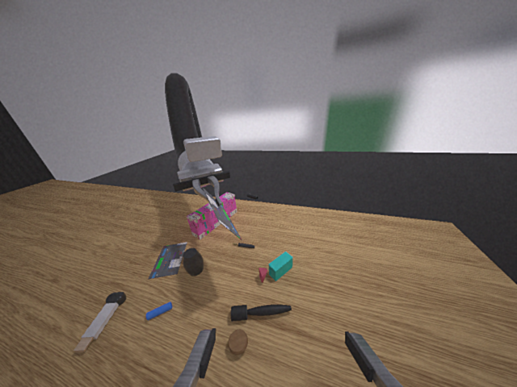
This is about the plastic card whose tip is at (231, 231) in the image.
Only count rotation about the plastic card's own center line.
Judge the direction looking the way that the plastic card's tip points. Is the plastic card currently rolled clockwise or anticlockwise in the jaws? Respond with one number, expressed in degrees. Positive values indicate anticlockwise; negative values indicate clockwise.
-29
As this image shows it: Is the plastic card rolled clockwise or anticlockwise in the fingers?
Anticlockwise
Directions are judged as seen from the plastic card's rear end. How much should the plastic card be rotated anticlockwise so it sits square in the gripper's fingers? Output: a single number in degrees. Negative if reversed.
29
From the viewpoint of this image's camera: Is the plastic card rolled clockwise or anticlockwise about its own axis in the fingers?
Anticlockwise
